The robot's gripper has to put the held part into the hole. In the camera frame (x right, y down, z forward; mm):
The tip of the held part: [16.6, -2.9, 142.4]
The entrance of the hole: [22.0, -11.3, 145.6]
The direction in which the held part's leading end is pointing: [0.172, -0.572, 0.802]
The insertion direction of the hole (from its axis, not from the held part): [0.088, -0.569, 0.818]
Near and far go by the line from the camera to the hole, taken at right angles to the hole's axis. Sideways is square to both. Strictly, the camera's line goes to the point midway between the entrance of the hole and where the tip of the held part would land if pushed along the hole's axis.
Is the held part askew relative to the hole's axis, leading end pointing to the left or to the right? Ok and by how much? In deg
right, 5°
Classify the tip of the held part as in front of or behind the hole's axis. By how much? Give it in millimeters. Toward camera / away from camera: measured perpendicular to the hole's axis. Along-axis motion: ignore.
behind, 4.4 mm
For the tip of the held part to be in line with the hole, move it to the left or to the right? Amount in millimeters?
right, 5.3 mm
